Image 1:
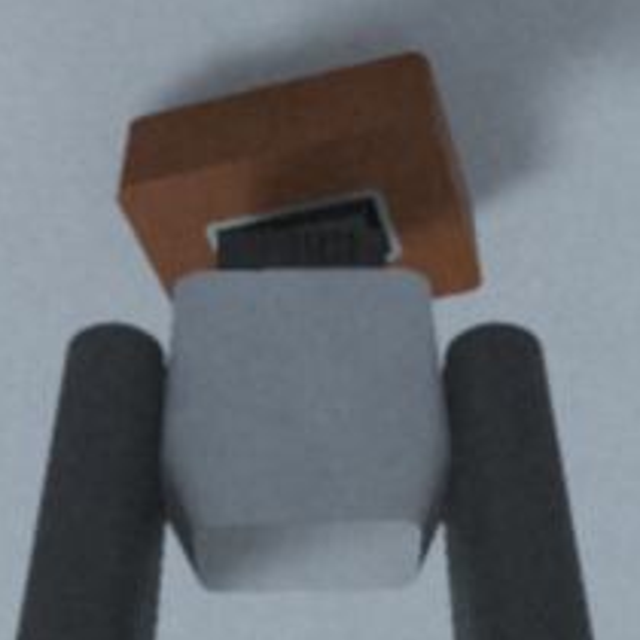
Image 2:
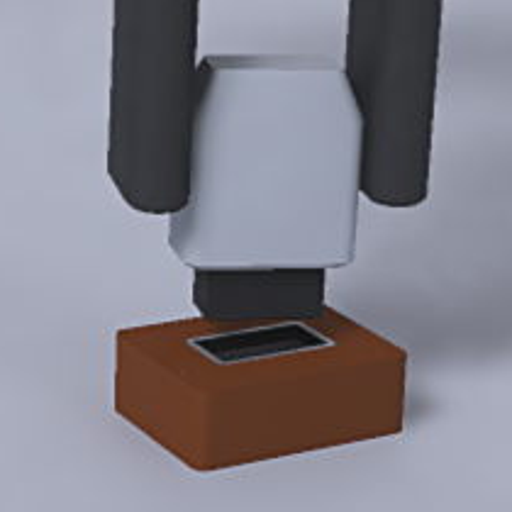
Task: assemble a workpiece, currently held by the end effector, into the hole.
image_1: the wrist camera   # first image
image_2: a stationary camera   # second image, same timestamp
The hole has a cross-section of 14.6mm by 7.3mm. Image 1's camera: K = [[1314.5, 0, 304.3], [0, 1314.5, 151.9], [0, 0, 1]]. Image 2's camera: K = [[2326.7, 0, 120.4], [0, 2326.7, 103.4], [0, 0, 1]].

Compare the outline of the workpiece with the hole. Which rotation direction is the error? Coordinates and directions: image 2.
Clockwise
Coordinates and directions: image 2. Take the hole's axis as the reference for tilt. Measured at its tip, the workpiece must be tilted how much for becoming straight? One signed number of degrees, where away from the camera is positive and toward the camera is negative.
+2°
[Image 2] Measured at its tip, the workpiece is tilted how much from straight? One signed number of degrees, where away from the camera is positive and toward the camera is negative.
-2°
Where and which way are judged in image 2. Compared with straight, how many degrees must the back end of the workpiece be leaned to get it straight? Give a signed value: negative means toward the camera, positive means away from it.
-2°
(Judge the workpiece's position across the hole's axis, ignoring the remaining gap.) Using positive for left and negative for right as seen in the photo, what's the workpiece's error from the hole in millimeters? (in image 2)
+0.6 mm
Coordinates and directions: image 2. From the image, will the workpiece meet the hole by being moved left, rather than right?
No
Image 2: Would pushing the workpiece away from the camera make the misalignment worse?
Yes
